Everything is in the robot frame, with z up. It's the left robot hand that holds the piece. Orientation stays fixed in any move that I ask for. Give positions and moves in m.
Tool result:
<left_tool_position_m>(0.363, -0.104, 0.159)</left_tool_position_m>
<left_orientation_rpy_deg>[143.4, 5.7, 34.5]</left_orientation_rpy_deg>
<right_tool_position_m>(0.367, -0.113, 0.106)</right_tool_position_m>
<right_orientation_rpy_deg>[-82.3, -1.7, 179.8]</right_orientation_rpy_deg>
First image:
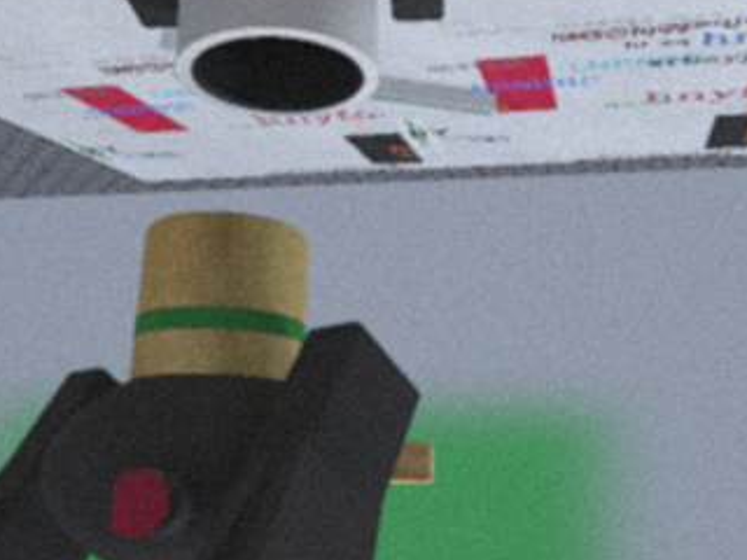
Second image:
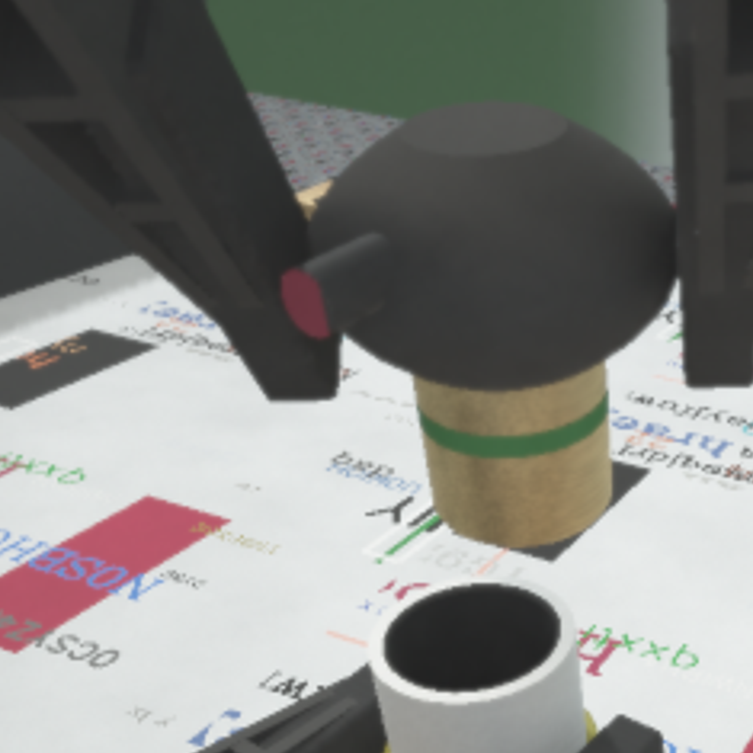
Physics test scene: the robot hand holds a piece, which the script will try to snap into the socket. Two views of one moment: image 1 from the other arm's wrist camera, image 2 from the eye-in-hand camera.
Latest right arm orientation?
[-82.3, -1.7, 179.8]
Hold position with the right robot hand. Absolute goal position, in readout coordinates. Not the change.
(0.367, -0.113, 0.106)
